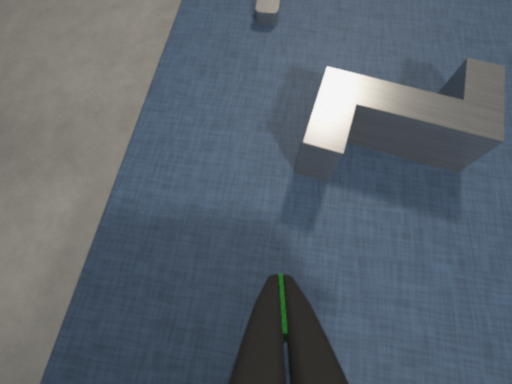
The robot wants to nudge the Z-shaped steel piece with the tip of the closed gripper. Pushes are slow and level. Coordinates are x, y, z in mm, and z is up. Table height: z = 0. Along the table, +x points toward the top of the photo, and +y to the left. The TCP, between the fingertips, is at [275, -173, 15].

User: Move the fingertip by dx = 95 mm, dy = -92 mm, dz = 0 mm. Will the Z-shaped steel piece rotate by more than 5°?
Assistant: Yes.

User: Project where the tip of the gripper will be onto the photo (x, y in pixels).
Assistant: [432, 108]

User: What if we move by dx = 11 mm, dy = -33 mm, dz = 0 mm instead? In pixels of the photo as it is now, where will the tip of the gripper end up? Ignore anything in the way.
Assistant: [350, 254]
